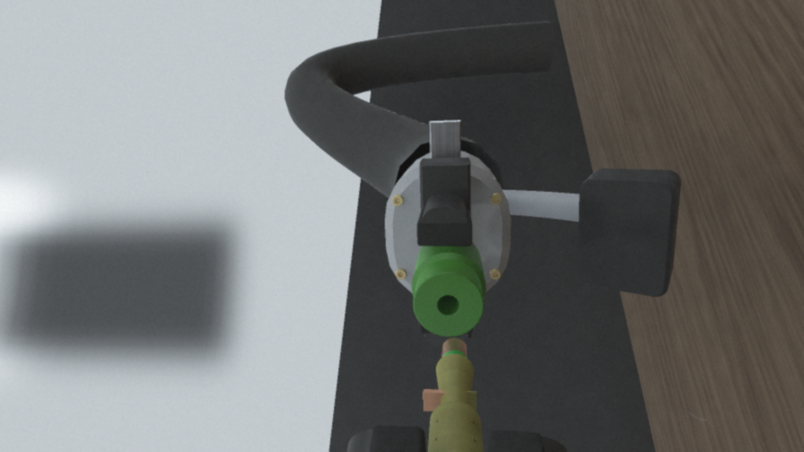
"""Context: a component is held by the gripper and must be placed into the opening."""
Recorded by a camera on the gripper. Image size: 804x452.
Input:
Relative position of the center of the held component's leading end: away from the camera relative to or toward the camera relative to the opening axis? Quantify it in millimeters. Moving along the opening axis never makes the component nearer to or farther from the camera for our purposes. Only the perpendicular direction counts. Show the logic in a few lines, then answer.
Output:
Leading end at (454, 347), opening at (448, 305)
Gap along the axis ≈ 16.8 mm
Pushed straight in, it lands at (454, 316)
Its miss has a component of 10.4 px away from the camera
Scale that way ≈ 3.21 px/mm
Offset = 10.4 / 3.21 = 3.2 mm
=> away, 3.2 mm
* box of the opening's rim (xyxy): [437, 295, 459, 315]
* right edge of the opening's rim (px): (459, 305)
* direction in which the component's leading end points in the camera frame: [0.10, -0.25, 0.96]
